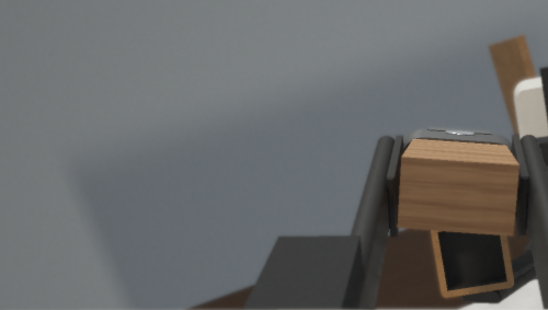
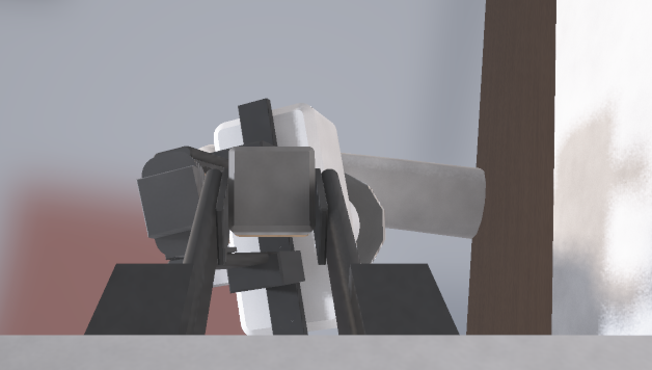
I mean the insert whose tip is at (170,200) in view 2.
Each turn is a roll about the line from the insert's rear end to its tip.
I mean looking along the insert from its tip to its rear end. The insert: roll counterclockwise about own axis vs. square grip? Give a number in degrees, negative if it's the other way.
4
